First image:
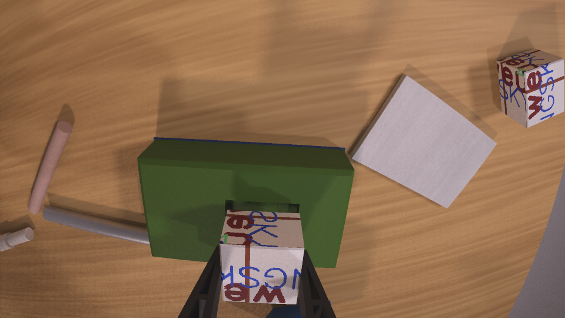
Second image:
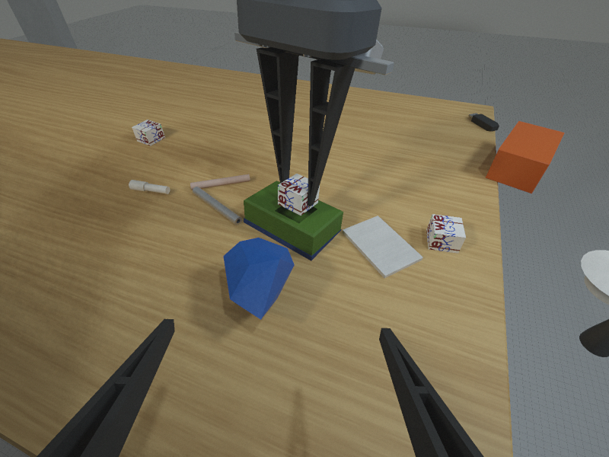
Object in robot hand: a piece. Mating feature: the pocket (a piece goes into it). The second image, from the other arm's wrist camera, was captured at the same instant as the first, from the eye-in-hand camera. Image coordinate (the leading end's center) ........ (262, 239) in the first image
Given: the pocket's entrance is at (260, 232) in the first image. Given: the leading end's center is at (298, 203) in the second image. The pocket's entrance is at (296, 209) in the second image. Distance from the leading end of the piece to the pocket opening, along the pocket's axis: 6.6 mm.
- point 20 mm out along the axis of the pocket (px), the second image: (297, 192)
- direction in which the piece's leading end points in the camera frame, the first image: [-0.02, -0.38, 0.92]
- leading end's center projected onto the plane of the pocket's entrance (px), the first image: (262, 230)
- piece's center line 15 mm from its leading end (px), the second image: (298, 190)
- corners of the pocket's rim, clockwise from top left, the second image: (274, 210), (293, 197), (317, 209), (299, 223)
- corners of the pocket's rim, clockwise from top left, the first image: (224, 199), (299, 203), (293, 260), (226, 257)

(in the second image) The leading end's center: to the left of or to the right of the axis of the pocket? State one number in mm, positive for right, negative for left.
+1.4

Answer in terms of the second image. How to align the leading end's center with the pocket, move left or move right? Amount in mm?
left, 1.4 mm

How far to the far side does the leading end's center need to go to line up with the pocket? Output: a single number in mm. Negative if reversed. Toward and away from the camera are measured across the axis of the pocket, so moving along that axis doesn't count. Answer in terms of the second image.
-0.6

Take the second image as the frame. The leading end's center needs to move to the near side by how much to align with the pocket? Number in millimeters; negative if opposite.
+0.6
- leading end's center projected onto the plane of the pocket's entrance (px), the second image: (297, 209)
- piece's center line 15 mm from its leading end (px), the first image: (261, 264)
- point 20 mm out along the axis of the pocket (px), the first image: (259, 264)
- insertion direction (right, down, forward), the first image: [-0.02, -0.38, 0.92]

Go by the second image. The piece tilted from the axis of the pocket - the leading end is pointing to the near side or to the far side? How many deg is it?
0°

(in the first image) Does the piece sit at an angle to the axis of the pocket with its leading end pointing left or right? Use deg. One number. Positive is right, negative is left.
0
